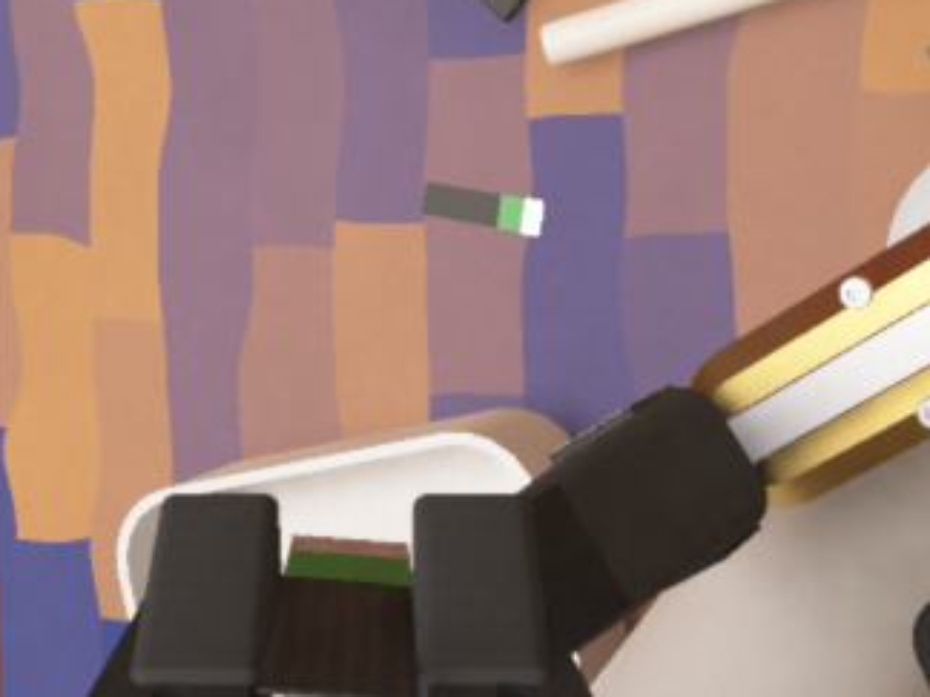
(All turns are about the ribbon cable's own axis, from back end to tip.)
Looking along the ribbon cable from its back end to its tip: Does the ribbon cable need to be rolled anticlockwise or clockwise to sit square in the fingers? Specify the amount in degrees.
Anticlockwise, 5°
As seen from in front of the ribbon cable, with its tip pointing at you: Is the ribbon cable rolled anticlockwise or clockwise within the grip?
Anticlockwise
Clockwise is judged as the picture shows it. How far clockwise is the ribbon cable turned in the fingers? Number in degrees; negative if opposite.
5
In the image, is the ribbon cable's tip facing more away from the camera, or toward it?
Away
